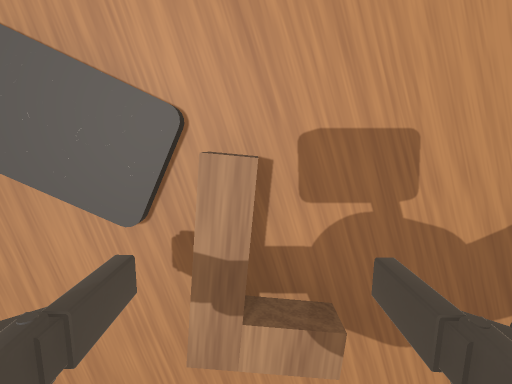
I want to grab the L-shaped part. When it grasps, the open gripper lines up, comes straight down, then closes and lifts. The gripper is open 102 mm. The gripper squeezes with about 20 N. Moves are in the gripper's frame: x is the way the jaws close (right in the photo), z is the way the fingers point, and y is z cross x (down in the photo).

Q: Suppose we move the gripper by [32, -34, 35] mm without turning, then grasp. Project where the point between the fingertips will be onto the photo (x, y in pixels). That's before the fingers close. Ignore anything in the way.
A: [313, 187]

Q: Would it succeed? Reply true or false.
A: false

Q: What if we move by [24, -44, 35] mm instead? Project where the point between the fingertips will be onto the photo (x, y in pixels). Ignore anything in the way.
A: [300, 168]

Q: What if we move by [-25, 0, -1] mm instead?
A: [194, 276]

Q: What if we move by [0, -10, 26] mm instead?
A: [254, 234]
